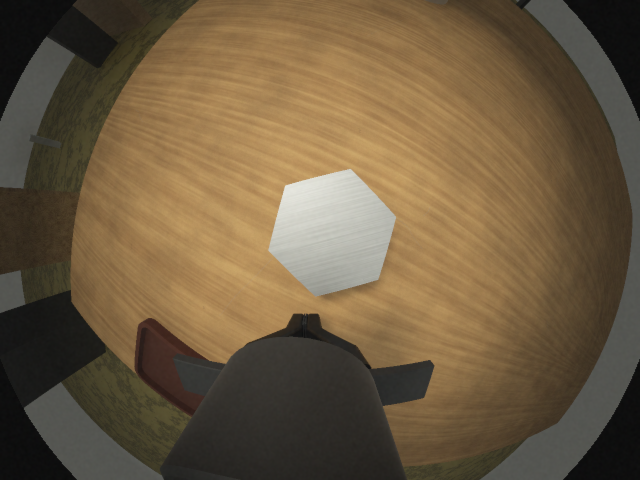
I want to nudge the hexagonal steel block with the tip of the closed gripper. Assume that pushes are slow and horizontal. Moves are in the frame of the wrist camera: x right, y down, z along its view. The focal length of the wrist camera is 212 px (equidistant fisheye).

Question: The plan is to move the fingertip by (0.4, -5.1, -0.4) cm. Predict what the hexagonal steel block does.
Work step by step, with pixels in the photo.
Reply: The push goes from (306, 326) to (310, 257).
In the photo, it goes mostly up.
The center of mass is at (332, 232).
The push's line passes left of the center of mass.
Pushing up, left of the center of mass, turns it clockwise.
Answer: It slides, and turns clockwise by about 10° (seen from above).

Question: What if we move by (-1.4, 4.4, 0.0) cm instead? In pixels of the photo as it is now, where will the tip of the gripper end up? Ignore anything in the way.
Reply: (289, 374)

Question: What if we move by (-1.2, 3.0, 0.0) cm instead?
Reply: (291, 360)

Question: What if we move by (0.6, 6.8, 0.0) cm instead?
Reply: (314, 396)

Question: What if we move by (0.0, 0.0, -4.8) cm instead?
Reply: (300, 362)

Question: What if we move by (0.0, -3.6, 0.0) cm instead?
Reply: (305, 278)
